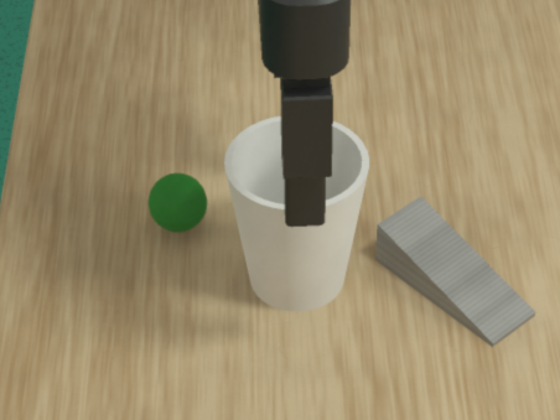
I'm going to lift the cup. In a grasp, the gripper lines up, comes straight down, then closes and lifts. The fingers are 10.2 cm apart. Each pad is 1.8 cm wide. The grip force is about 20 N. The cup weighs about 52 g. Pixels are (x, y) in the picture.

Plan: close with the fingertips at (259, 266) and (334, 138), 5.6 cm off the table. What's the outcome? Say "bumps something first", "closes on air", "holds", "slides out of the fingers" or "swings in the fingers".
holds
